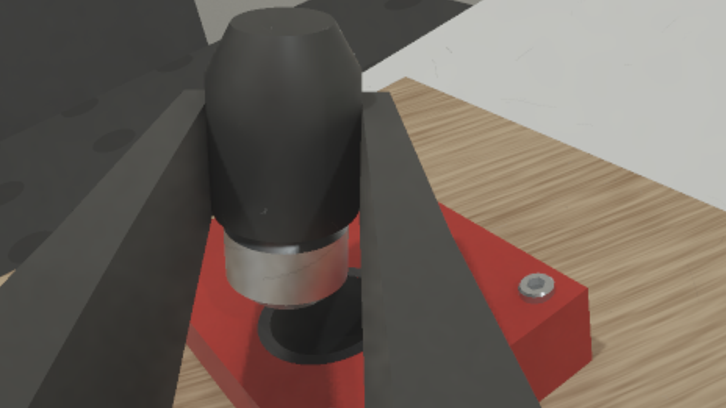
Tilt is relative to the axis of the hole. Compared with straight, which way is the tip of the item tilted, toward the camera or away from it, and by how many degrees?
Toward the camera, 2°
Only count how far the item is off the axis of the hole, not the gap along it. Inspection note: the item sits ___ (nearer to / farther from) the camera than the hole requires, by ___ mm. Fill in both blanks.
Nearer to, 0.8 mm
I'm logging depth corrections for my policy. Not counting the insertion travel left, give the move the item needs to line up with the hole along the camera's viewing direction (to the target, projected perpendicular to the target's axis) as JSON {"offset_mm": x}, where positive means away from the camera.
{"offset_mm": 0.8}
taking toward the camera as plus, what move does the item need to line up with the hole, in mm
-0.8 mm
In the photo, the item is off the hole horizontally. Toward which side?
The left side
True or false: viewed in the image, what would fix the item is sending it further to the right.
True
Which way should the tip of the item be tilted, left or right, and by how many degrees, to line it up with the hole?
Right, 14 degrees
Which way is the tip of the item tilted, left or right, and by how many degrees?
Left, 14 degrees
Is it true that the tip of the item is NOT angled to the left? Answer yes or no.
no
